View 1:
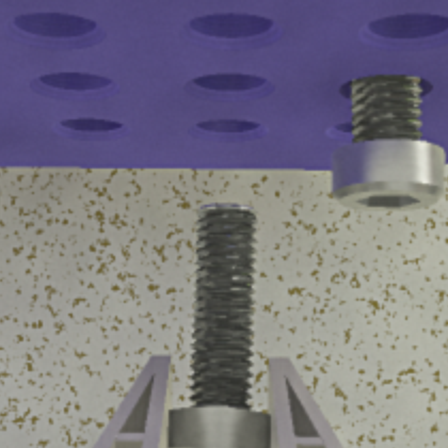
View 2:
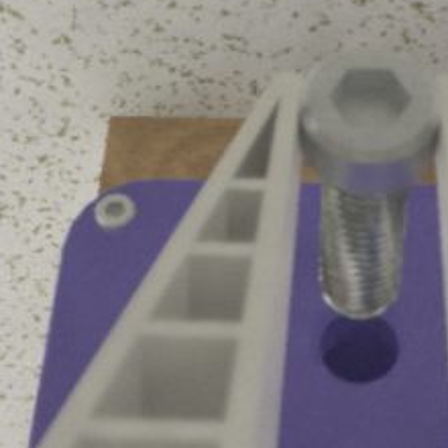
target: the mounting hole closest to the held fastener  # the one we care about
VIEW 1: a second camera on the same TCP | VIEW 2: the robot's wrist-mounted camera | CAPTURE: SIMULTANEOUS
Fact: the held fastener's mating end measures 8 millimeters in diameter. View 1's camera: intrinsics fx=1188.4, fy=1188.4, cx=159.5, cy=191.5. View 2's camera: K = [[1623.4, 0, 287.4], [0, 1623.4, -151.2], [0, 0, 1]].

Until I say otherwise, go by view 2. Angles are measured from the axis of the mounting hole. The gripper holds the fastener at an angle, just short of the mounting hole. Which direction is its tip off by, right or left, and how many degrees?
Left, 1.5 degrees
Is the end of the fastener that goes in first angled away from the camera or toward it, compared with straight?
away
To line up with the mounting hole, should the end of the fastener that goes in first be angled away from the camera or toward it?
toward
